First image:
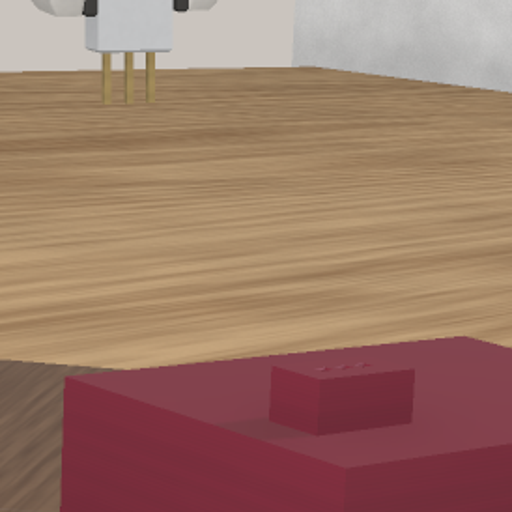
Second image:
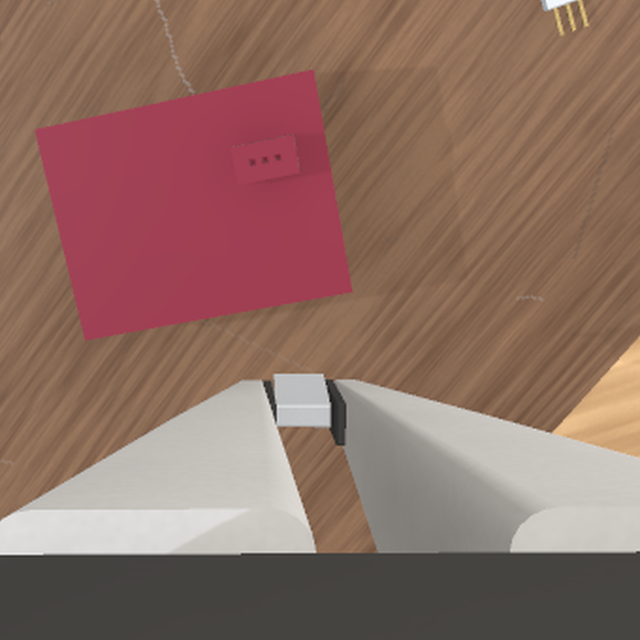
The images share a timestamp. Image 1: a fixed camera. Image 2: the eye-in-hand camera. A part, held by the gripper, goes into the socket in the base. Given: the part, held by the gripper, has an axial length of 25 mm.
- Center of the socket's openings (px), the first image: (344, 367)
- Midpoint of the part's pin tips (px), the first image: (128, 103)
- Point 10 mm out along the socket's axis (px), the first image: (349, 268)
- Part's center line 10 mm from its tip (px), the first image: (128, 10)
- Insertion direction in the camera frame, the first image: [-0.08, 0.97, 0.22]
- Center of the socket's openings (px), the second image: (265, 160)
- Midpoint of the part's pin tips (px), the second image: (297, 374)
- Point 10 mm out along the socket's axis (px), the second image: (262, 163)
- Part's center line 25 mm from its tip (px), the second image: (302, 415)
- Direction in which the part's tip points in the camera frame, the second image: [0.05, -0.22, 0.97]
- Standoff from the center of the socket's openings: 22 mm
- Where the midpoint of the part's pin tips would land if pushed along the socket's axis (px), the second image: (299, 345)
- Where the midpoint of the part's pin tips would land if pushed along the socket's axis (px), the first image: (121, 303)
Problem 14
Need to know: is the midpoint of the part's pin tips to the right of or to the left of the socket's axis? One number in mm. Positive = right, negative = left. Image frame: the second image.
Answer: +7
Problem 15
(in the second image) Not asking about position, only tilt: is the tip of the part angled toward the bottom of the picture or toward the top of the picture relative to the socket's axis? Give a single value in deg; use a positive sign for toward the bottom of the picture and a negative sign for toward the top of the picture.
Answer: +1.1
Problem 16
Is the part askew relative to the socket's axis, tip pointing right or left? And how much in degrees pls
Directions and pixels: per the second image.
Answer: Left, 2.6°
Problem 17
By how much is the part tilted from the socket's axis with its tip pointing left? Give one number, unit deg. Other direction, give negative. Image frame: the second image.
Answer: +2.6
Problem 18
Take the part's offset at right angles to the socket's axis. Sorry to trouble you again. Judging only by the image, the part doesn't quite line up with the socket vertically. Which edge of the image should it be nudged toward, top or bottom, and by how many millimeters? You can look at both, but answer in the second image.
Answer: Top, 37 mm
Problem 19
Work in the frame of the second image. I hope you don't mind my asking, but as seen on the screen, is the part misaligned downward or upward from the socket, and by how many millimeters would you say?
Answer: Downward, 37 mm
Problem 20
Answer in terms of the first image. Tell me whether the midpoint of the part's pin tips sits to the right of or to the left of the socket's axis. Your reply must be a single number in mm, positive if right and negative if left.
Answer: -23
